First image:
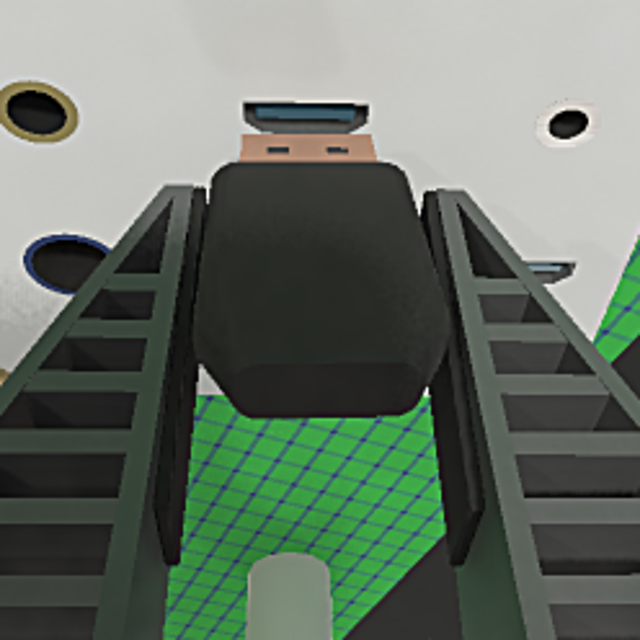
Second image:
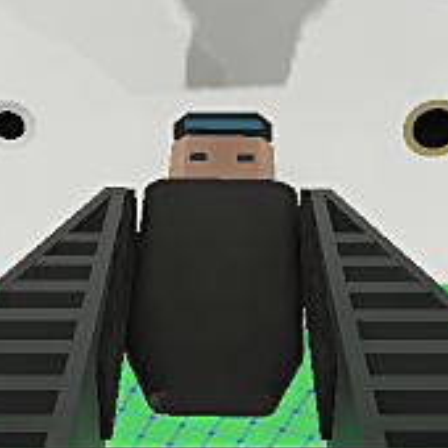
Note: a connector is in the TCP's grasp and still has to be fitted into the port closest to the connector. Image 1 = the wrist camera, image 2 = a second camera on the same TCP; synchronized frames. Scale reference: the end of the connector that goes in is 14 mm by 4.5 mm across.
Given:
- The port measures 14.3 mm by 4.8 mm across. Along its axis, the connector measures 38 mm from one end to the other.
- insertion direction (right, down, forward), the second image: [-0.02, -0.43, 0.90]
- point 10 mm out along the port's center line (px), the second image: (223, 163)
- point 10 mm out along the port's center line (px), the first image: (306, 180)

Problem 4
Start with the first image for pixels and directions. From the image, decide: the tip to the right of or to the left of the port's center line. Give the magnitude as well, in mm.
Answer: 0.0 mm

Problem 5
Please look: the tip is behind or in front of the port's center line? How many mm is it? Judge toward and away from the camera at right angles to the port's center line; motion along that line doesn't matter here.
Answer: 0.0 mm
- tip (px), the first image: (306, 151)
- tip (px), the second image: (223, 146)
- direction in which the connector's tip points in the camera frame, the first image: [-0.06, -0.44, 0.89]
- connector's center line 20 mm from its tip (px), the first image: (315, 252)
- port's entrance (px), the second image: (223, 127)
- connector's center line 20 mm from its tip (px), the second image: (218, 266)

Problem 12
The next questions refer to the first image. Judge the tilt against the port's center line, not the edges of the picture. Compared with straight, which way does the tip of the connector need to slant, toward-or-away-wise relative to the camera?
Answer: Toward the camera
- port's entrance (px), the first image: (305, 118)
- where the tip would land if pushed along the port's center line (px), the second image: (223, 127)
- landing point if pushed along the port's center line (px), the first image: (305, 118)
